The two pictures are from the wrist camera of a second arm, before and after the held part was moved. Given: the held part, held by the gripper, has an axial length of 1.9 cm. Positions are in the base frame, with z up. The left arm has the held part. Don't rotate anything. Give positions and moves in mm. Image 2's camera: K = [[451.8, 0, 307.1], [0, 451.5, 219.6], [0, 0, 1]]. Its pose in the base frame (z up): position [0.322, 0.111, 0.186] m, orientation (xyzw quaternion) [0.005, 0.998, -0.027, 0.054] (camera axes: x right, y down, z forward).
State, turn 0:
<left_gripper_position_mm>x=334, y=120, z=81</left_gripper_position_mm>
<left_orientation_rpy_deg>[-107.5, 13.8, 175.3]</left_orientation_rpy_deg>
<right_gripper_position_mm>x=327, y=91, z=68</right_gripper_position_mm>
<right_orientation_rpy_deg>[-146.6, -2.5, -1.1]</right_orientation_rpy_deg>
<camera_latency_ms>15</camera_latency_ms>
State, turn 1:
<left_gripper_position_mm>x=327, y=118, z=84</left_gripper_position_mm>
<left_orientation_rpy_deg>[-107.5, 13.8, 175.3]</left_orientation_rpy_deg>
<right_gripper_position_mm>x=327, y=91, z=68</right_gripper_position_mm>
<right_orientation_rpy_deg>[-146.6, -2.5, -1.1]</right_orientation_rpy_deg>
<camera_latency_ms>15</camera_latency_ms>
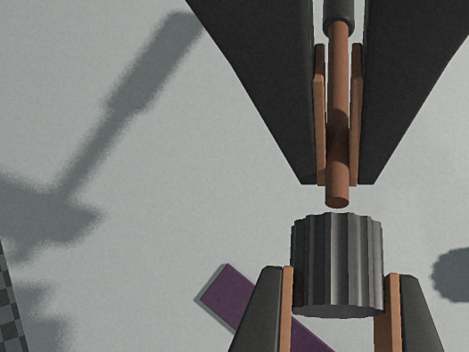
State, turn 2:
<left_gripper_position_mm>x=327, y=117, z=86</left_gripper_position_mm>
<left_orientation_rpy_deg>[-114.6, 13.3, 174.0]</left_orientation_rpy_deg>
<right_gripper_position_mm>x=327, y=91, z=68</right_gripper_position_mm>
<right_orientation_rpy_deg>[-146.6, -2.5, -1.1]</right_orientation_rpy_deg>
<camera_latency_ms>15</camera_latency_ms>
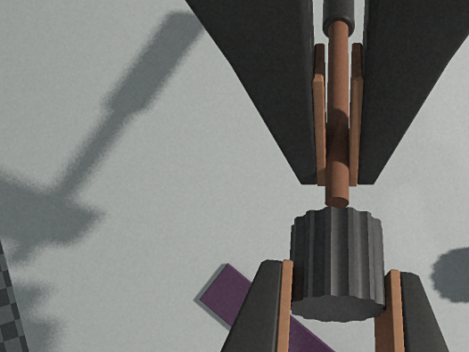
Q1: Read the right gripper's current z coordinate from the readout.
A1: 68
